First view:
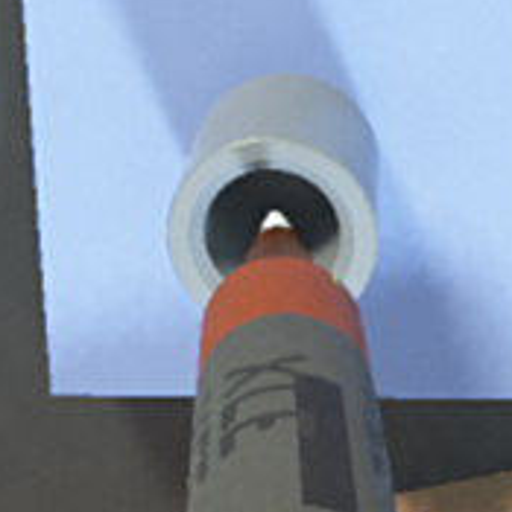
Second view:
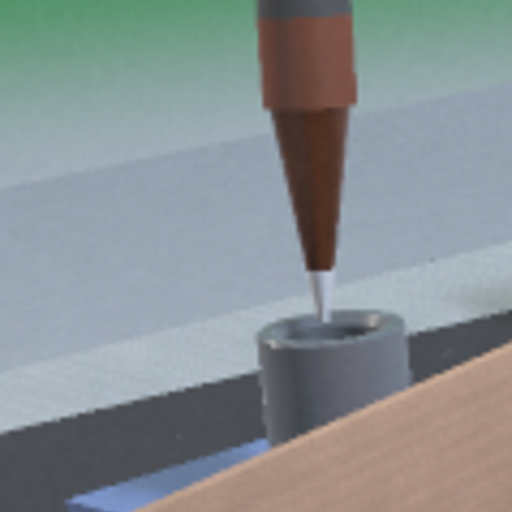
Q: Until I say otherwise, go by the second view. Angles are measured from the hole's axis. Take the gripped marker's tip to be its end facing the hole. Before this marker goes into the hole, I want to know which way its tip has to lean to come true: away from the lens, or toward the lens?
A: Away from the lens
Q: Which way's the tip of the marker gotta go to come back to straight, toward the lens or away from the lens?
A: Away
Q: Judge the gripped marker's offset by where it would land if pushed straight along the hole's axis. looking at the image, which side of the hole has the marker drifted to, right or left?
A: left
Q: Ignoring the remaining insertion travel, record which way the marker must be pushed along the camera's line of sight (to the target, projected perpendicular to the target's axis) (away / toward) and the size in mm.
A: Toward, 2.7 mm
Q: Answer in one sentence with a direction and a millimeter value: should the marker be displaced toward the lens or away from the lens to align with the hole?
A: It should be displaced 2.7 mm toward the lens.
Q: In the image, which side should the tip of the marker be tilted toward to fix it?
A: Right
